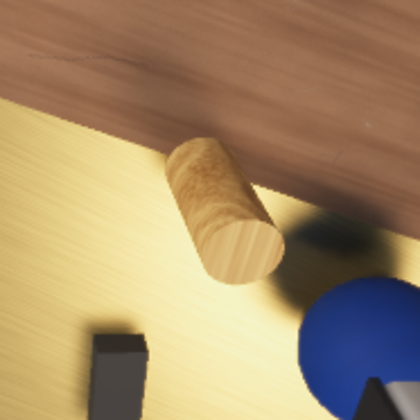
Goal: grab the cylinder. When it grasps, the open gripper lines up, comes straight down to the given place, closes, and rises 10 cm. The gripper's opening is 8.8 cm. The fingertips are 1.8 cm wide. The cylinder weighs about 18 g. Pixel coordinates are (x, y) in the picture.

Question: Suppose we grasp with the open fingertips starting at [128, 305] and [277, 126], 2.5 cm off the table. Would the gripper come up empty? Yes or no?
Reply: No
